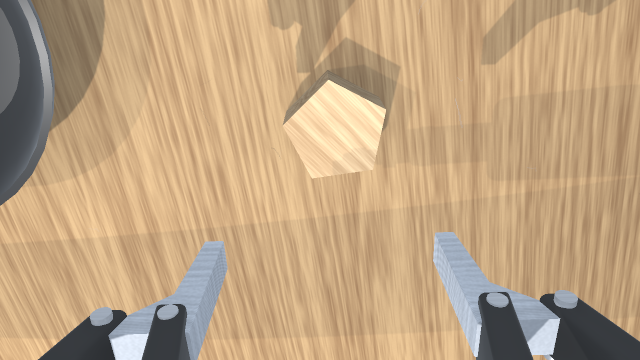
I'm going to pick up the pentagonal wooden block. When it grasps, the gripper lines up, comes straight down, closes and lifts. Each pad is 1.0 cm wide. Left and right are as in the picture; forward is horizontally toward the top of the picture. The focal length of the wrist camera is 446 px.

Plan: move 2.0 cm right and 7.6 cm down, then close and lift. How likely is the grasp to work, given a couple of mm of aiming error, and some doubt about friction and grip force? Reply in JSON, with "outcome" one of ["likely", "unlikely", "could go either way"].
{"outcome": "unlikely"}
